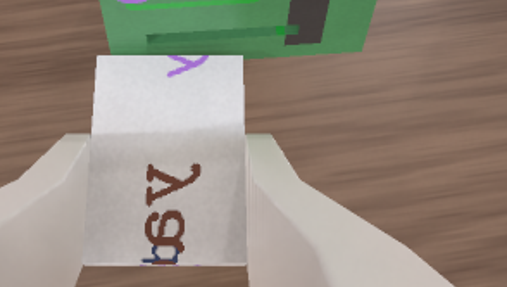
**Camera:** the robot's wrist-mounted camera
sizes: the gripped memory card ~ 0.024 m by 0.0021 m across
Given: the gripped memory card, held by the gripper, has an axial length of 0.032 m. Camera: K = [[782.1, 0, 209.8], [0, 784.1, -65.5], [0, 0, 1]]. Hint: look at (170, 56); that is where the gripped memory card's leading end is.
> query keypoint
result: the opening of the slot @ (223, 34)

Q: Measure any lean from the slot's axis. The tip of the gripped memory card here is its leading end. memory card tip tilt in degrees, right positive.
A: 4.2
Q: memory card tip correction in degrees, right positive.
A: -4.2
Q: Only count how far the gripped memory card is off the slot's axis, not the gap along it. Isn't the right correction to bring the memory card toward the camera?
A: Yes
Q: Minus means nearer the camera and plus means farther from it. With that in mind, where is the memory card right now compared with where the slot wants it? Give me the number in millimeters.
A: +4.1 mm
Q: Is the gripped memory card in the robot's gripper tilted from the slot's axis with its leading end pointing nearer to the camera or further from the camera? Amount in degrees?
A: 8.7 degrees nearer
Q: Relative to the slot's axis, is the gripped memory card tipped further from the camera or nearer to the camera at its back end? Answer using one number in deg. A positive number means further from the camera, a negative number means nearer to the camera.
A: +8.7
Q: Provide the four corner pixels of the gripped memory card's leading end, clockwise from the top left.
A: (97, 54), (242, 54), (242, 58), (98, 58)
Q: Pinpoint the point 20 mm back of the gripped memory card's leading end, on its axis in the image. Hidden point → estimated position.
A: (167, 180)
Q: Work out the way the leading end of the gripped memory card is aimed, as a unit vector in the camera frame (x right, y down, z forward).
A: [0.00, -0.87, 0.48]
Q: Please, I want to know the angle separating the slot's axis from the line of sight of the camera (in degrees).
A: 59.7
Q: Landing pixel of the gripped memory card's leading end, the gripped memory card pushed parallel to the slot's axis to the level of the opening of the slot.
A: (170, 50)
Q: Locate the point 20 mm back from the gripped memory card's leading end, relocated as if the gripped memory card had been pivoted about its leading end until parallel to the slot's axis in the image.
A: (175, 174)
